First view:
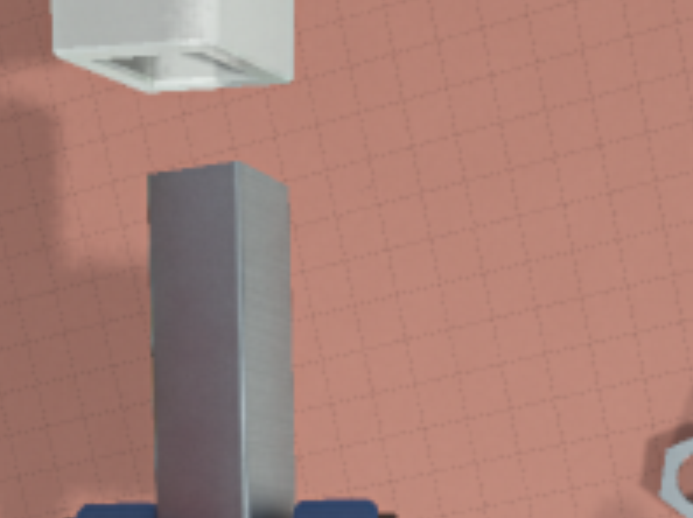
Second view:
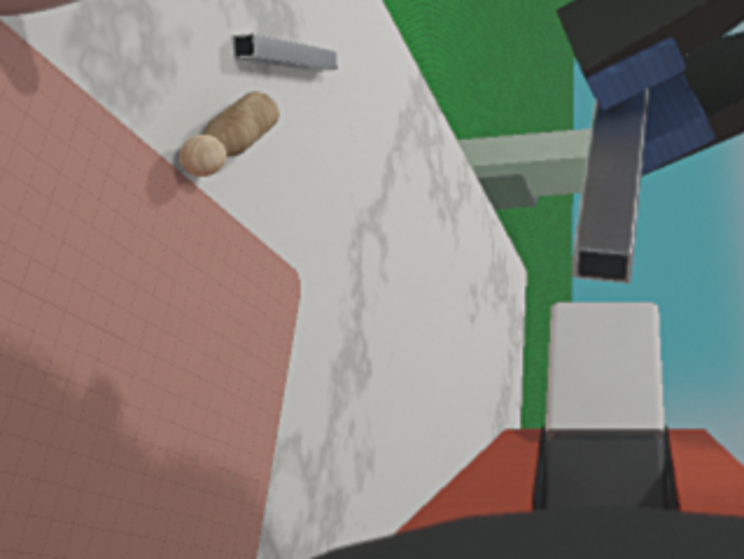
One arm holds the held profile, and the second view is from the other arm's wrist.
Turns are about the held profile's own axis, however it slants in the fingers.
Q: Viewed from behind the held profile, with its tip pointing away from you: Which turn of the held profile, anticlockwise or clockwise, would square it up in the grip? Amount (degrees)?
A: 23° clockwise
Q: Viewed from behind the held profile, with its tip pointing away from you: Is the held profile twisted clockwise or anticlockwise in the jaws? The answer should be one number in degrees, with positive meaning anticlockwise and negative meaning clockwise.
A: 23
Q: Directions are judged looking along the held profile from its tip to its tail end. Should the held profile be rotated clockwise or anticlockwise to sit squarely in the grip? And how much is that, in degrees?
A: 23° anticlockwise
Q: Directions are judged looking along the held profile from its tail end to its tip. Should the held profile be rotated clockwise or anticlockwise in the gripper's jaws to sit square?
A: clockwise
